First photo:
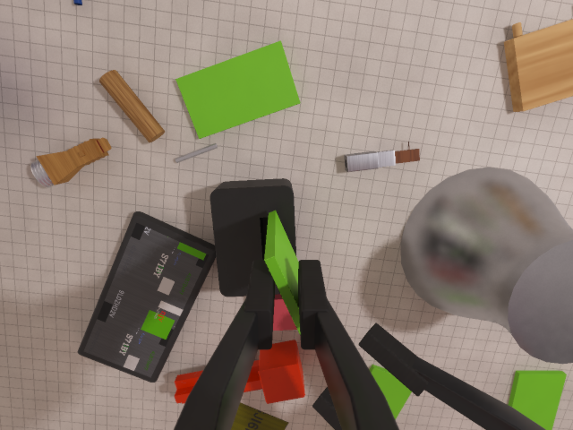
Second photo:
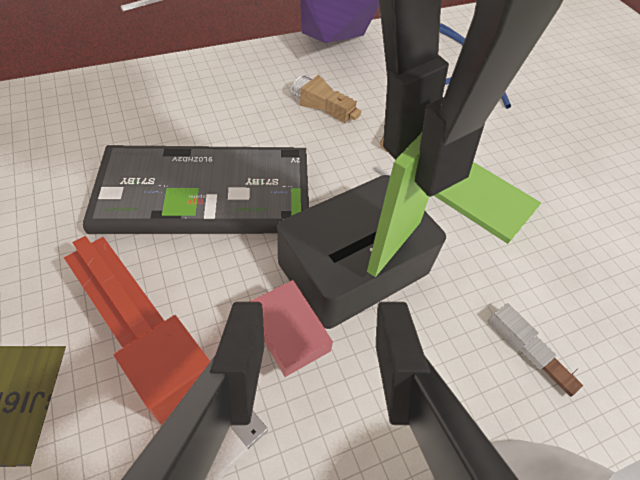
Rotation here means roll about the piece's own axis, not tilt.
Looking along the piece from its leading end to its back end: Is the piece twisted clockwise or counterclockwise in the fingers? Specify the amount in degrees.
22.9° clockwise
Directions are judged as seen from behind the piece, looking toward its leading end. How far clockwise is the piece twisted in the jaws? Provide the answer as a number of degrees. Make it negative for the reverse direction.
-22.9
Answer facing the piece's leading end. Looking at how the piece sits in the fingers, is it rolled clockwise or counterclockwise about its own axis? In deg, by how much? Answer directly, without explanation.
22.9° clockwise
